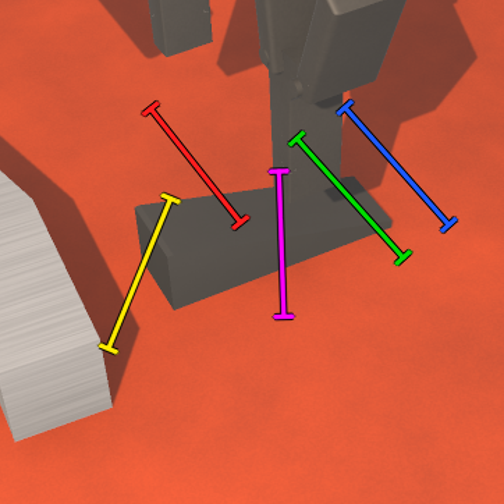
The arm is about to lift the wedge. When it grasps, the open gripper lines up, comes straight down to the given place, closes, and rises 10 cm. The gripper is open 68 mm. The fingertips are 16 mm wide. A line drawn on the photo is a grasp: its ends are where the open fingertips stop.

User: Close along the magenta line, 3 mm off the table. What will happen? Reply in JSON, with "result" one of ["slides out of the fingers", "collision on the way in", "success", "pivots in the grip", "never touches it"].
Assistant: {"result": "success"}
